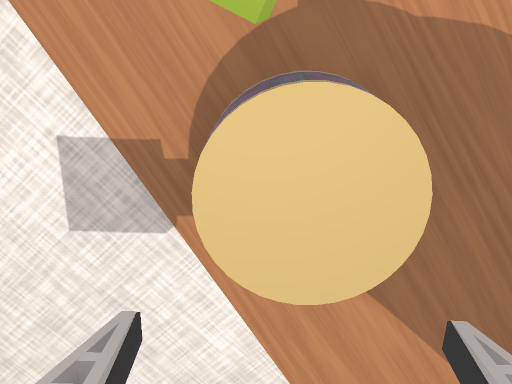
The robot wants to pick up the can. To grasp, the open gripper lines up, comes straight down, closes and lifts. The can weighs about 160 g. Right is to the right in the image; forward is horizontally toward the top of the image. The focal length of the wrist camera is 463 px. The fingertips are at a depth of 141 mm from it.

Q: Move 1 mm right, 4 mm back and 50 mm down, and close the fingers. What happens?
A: It slips out as the fingers close.
